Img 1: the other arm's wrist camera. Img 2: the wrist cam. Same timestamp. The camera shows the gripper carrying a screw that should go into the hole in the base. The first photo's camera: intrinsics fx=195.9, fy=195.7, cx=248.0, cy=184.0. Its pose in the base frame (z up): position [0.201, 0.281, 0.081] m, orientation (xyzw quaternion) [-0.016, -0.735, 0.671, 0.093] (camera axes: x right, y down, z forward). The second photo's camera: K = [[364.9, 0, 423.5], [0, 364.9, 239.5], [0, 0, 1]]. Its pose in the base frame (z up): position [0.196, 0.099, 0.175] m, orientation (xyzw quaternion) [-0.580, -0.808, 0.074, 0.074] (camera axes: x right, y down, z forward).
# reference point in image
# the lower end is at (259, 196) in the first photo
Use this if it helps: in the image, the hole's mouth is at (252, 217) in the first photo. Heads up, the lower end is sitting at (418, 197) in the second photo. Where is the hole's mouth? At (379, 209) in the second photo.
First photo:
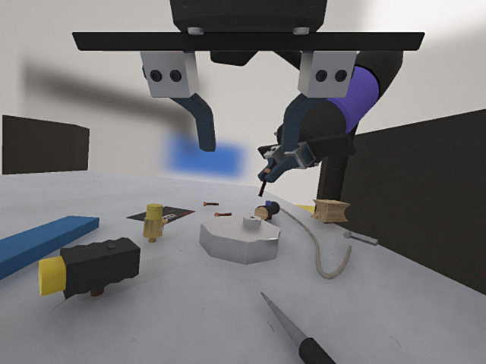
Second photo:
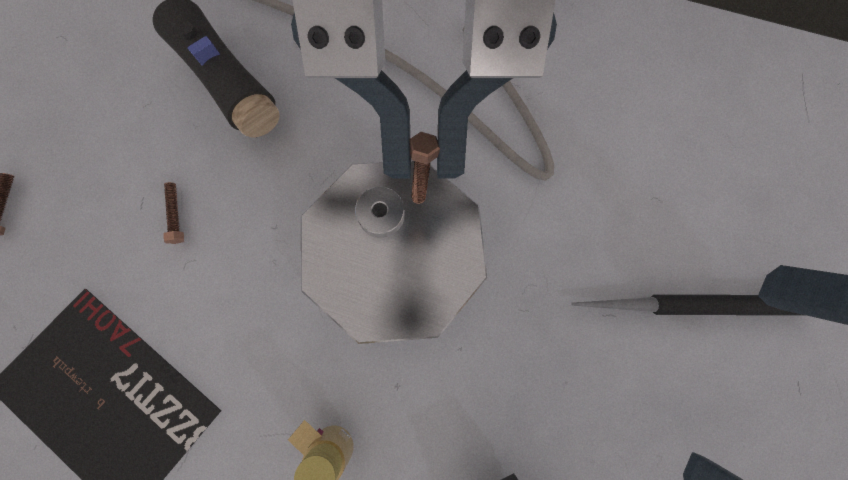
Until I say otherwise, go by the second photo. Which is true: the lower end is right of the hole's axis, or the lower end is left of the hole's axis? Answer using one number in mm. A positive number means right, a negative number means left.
15
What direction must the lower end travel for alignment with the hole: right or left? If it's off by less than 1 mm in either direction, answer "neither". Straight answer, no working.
Left
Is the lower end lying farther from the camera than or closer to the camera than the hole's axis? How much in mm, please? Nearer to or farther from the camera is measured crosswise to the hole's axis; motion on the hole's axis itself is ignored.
6 mm closer
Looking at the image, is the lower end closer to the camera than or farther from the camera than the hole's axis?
Closer
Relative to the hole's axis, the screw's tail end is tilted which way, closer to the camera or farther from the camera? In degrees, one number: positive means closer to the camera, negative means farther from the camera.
-12
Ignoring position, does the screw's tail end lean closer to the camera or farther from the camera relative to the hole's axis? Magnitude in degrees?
12° farther
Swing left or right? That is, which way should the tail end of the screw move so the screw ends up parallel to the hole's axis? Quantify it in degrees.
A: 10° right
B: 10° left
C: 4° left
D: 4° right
C
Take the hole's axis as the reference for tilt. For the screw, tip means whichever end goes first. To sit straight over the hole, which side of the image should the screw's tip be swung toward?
Right
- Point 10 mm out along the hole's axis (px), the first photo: (253, 208)
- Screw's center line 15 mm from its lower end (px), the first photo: (264, 182)
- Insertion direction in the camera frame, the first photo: [-0.11, 0.99, 0.08]
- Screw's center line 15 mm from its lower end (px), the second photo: (421, 172)
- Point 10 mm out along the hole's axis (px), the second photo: (377, 202)
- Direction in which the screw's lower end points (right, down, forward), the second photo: [-0.07, 0.42, 0.91]
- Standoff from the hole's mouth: 26 mm
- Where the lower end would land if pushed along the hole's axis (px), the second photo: (417, 217)
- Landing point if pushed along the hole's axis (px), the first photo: (256, 221)
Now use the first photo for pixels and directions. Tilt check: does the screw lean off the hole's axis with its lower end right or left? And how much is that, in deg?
12° left
